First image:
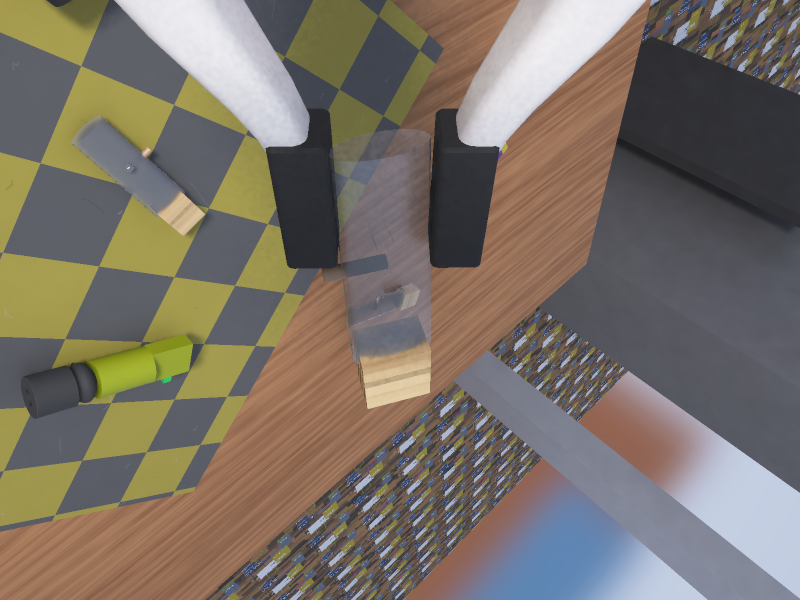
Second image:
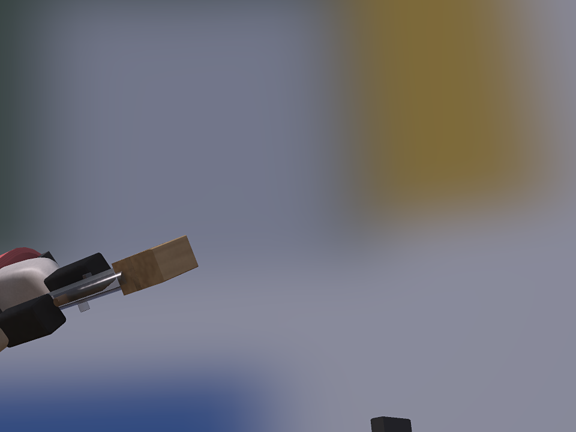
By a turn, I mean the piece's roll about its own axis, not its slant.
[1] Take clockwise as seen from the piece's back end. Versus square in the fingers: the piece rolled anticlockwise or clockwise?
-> Anticlockwise
